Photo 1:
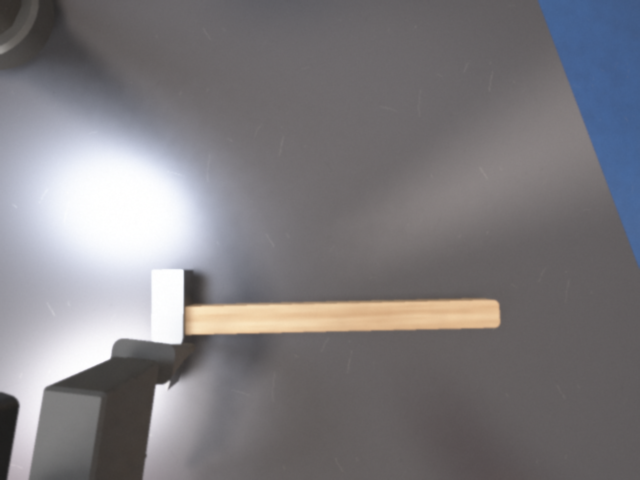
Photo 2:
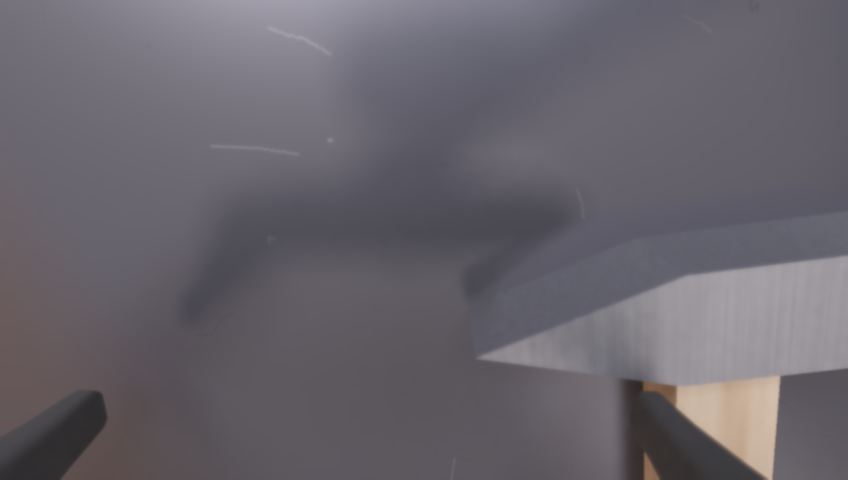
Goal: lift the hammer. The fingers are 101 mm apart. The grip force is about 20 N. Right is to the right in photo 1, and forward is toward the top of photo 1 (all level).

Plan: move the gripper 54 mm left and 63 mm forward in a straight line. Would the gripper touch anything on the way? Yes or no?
Yes
